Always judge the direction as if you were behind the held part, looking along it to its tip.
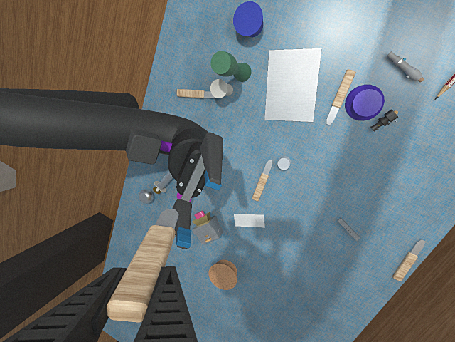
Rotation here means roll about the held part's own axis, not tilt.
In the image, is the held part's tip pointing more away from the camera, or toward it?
away
